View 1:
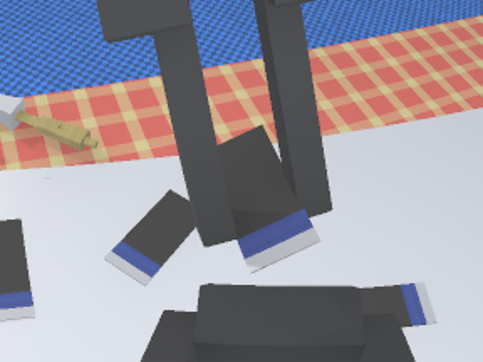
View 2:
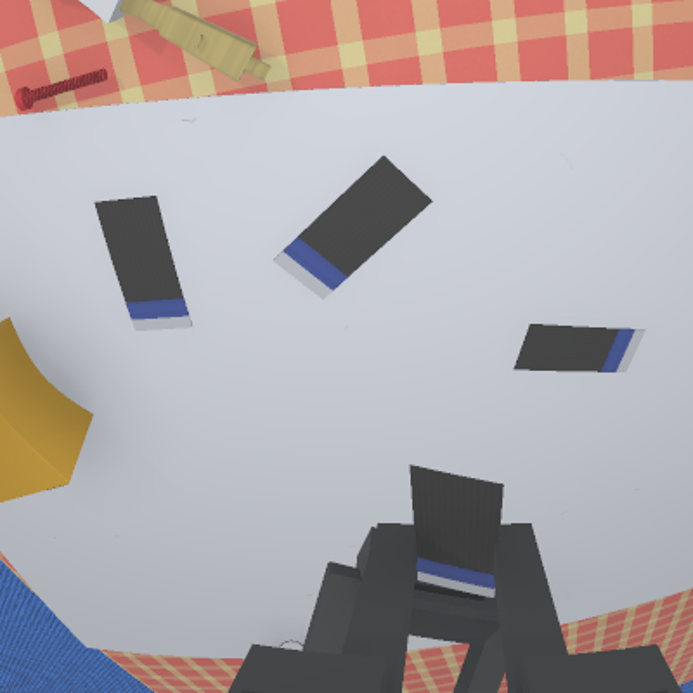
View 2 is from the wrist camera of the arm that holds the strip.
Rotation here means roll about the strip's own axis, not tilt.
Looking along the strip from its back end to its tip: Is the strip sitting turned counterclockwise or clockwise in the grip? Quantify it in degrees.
clockwise, 16°
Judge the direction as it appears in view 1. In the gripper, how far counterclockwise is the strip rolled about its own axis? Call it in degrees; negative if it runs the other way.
16
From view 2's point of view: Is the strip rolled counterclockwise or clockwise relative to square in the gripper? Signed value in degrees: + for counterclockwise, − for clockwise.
-16
